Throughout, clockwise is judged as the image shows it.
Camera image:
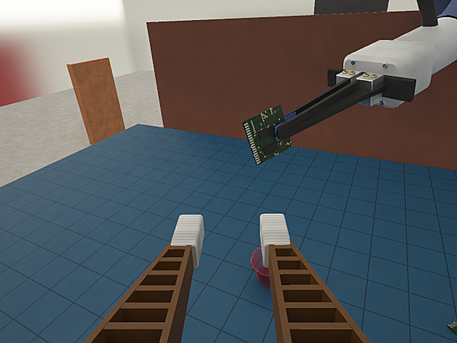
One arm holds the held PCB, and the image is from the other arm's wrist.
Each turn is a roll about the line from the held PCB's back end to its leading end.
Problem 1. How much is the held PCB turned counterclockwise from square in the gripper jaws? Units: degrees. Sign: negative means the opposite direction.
14.7

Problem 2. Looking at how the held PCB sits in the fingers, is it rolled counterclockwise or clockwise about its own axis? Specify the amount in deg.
14.7° counterclockwise
